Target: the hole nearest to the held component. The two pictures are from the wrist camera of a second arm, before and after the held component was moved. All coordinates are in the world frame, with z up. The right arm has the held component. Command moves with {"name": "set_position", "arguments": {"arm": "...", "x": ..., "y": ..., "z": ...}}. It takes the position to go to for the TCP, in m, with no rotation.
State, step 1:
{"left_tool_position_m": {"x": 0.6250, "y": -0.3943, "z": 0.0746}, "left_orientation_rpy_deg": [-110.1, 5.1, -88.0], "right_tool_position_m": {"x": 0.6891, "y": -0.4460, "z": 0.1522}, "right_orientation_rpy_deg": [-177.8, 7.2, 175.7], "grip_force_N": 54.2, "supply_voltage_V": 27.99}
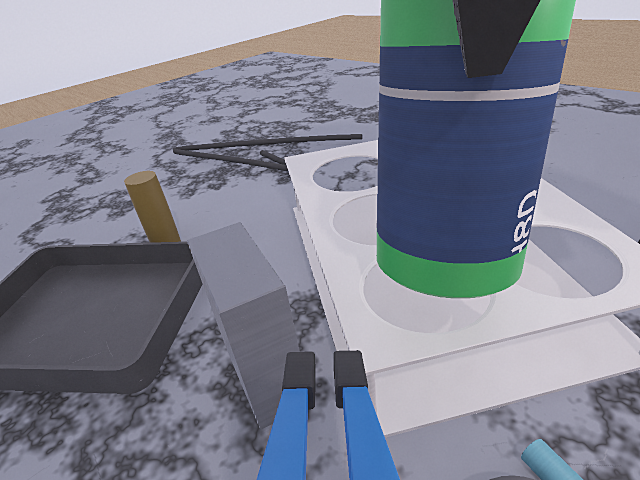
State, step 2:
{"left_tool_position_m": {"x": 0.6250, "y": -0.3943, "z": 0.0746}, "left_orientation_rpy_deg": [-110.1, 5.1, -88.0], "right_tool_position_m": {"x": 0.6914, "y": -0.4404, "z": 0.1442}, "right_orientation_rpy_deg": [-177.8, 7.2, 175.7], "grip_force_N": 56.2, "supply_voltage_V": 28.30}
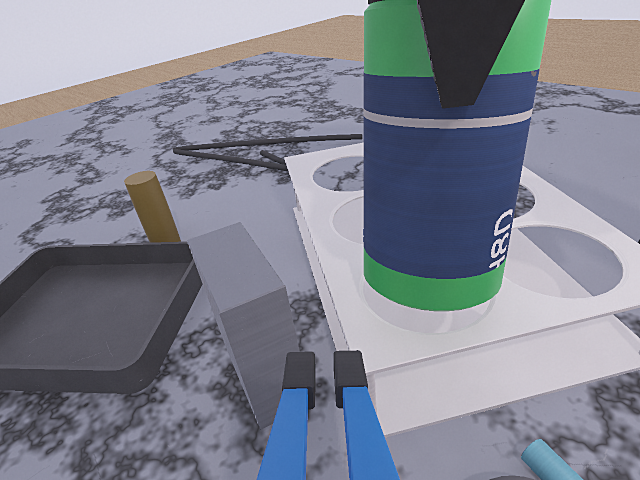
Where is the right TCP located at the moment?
{"x": 0.6914, "y": -0.4404, "z": 0.1442}
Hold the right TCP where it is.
{"name": "set_position", "arguments": {"arm": "right", "x": 0.6914, "y": -0.4404, "z": 0.1442}}
